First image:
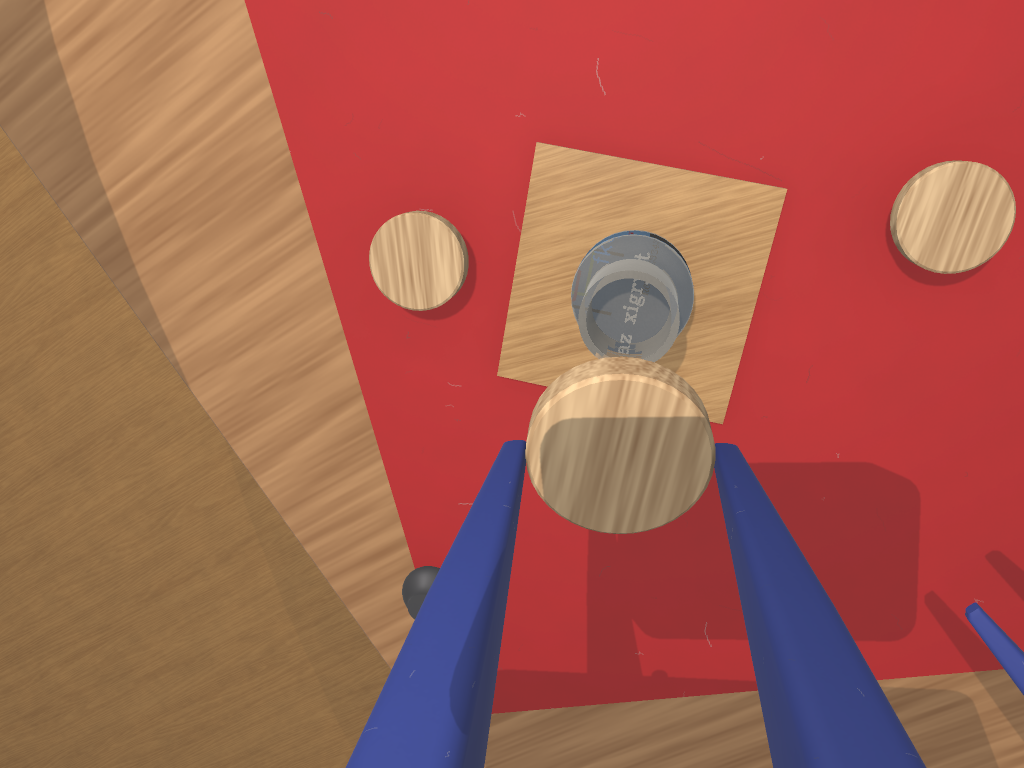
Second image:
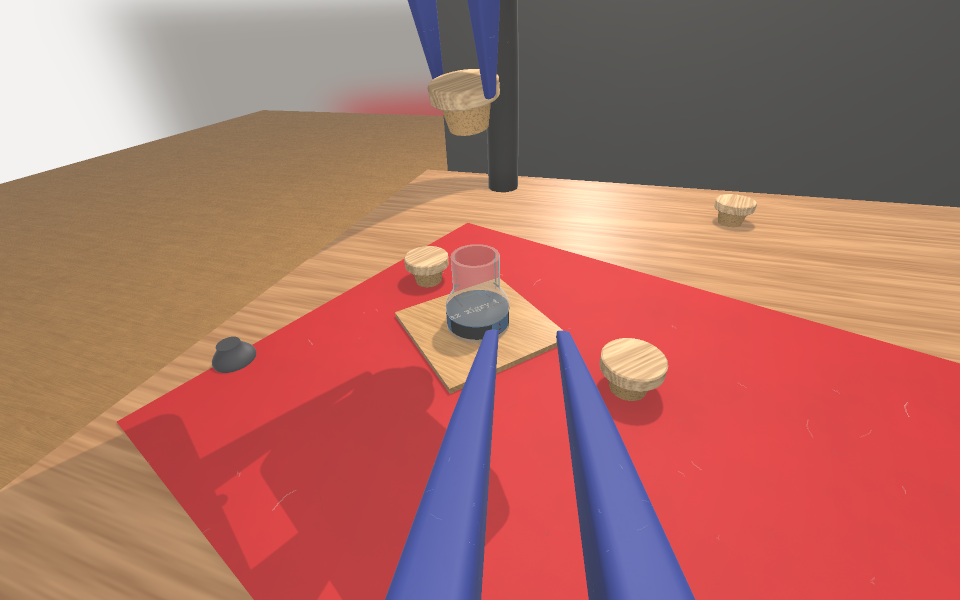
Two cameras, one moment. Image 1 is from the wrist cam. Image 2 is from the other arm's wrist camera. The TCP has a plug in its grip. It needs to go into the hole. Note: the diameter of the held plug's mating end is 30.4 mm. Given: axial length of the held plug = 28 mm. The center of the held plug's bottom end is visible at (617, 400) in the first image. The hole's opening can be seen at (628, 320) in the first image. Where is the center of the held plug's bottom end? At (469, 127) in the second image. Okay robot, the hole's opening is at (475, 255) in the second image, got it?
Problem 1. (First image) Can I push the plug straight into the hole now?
Not yet. Swing the plug's rear end 3.8 deg left and 9.5 deg toward the top of the picture, pivoting on its leading end. Then push it straight in.
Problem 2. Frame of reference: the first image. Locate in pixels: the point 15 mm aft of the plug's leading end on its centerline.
(618, 430)
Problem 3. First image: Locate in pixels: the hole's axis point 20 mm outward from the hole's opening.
(626, 333)
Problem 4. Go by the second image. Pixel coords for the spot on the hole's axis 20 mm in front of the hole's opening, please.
(474, 231)
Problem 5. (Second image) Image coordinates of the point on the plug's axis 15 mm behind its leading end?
(465, 103)
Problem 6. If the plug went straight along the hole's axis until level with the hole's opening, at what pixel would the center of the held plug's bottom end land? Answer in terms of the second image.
(475, 255)
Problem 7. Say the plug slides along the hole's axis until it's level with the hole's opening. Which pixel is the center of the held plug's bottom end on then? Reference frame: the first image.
(628, 320)
